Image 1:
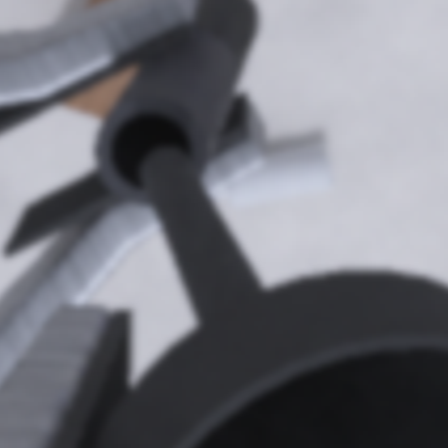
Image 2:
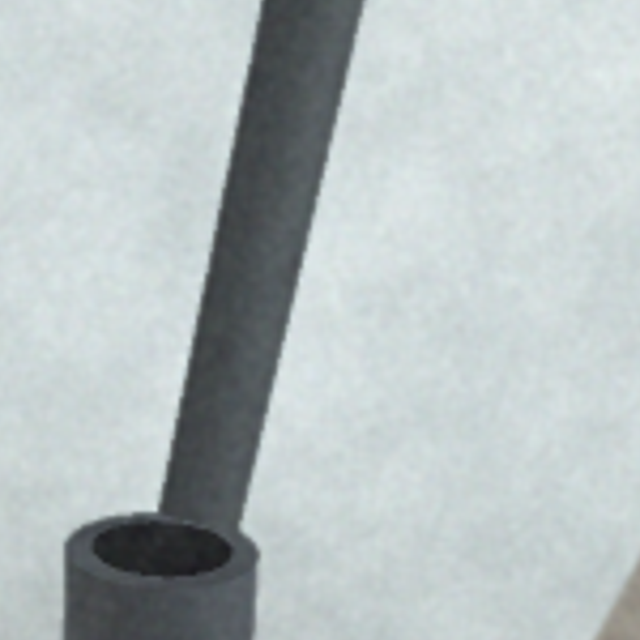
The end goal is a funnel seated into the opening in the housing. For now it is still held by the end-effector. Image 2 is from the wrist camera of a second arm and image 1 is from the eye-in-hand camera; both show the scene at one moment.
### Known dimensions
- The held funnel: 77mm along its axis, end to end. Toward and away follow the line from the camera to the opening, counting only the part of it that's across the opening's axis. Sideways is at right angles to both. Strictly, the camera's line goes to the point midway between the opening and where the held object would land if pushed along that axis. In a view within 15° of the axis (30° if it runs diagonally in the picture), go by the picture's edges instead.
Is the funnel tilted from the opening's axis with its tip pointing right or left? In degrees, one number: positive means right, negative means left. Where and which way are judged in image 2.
-10
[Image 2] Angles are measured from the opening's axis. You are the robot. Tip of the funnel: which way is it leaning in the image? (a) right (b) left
b
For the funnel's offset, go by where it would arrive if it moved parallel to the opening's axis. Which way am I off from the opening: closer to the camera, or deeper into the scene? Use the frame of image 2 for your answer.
Deeper into the scene.
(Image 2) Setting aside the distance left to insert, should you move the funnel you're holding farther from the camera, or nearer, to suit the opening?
Nearer
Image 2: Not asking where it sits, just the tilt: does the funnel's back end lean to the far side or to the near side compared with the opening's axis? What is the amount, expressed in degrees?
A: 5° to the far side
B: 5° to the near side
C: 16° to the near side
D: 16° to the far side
D
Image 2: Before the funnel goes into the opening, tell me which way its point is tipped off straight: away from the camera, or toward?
Toward
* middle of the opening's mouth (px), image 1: [151, 151]
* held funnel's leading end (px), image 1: [166, 171]
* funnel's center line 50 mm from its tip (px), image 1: [270, 386]
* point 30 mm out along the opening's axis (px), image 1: [98, 255]
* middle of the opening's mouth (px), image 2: [161, 547]
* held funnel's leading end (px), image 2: [198, 520]
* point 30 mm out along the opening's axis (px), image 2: [179, 115]
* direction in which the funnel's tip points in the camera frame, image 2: [-0.22, 0.98, -0.03]
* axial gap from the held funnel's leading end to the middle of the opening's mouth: 1.8 mm
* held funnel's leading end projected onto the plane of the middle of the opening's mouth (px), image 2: [197, 543]
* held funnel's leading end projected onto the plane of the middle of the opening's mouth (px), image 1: [168, 166]
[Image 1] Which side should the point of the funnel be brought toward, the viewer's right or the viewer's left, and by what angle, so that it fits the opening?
The viewer's right, 18°
